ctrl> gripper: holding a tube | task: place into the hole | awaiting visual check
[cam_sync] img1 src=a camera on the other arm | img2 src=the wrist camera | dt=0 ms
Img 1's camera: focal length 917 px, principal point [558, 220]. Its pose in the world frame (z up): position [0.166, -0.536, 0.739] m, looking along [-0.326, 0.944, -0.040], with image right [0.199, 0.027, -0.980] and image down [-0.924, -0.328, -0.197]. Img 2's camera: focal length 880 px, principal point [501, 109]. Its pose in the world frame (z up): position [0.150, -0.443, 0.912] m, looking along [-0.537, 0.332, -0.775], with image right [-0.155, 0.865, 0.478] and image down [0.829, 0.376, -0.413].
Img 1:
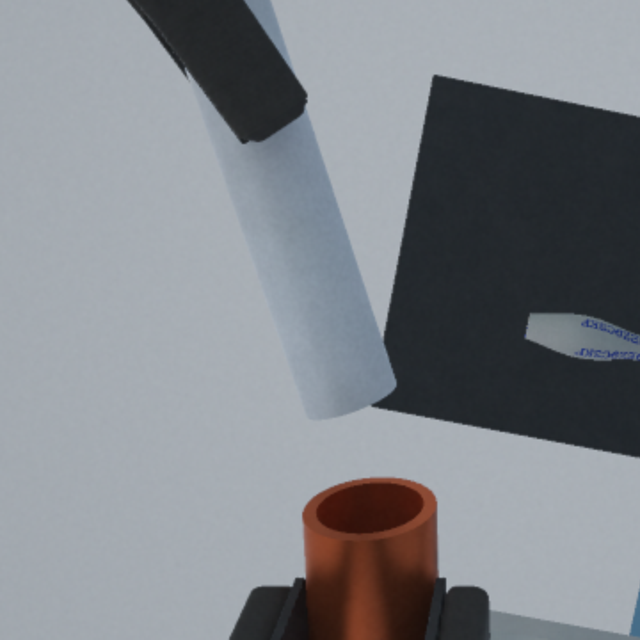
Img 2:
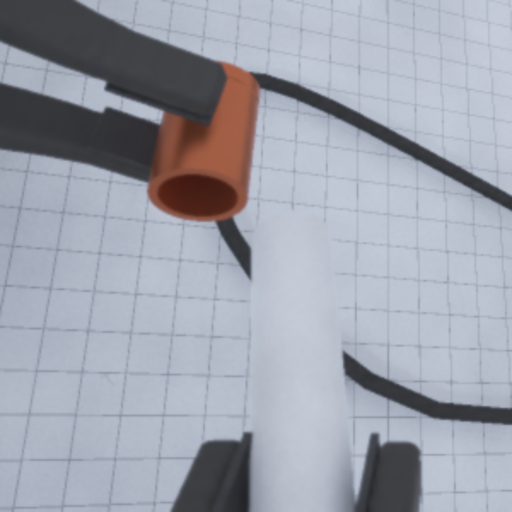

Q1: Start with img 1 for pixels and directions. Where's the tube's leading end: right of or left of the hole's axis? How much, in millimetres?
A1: 2.0 mm left
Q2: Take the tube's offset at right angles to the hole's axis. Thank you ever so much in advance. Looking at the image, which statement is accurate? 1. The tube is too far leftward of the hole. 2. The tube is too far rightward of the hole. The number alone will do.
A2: 1
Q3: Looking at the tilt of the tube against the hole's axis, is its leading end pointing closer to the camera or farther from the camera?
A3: closer
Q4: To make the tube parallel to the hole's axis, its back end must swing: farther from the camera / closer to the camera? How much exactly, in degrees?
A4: 4° closer
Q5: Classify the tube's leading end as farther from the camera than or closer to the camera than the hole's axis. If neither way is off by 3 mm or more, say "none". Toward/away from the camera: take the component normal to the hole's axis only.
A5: farther
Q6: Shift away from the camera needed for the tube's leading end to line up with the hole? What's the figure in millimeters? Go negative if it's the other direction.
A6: -17.5
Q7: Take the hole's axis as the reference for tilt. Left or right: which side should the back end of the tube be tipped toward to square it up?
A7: Right
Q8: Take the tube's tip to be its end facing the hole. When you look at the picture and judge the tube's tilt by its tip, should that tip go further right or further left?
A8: The tip should go further left.
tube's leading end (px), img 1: [351, 398]
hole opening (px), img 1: [370, 506]
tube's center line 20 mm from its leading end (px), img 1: [309, 275]
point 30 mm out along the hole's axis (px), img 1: [362, 292]
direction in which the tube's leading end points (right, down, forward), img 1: [0.27, 0.95, 0.16]
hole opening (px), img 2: [198, 196]
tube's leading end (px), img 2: [291, 239]
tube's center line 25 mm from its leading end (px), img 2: [296, 349]
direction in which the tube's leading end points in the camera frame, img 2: [-0.22, -0.59, 0.78]
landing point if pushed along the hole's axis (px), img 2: [295, 197]
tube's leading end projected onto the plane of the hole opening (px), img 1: [353, 454]
